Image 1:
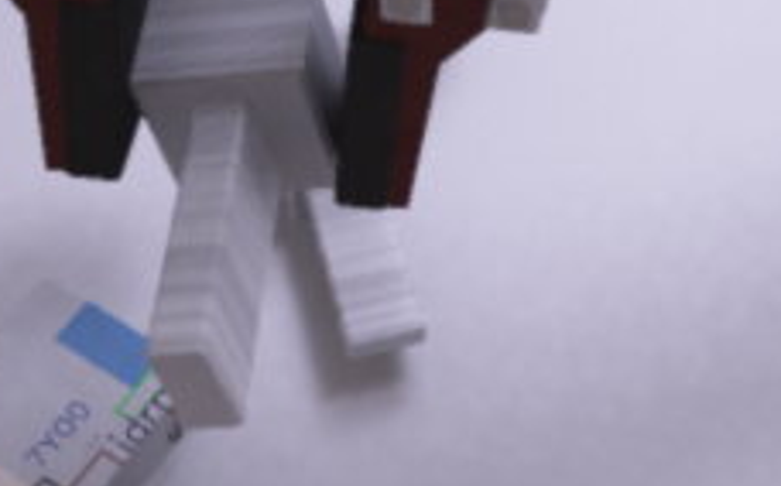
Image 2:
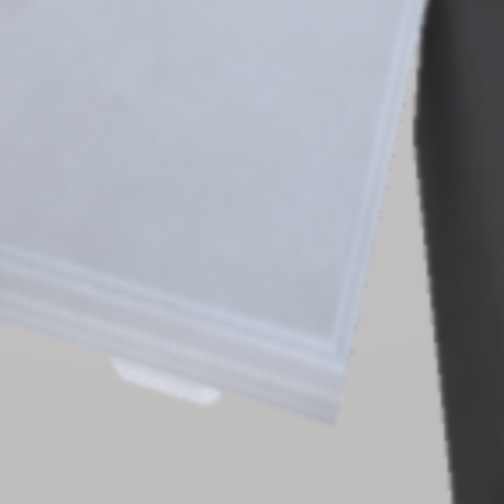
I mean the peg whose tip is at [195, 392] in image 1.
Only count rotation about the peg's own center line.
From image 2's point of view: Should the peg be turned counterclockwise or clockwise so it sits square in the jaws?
counterclockwise

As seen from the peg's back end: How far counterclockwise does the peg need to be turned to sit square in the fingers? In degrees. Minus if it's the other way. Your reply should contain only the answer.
16

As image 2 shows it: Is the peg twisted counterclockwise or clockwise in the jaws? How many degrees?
clockwise, 16°

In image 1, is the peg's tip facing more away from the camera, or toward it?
toward
